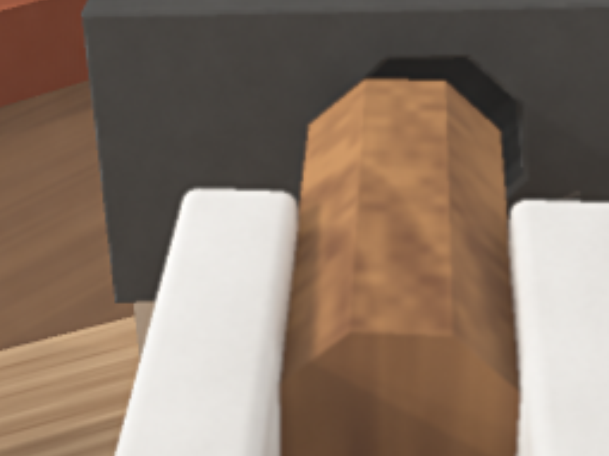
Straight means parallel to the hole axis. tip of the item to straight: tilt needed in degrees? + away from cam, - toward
+5.3°
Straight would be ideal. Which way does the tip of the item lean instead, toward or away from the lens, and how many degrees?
Toward the lens, 5.3°
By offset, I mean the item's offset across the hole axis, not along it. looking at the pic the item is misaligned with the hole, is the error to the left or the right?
to the left
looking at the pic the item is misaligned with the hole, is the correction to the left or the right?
to the right
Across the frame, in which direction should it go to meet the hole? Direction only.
right
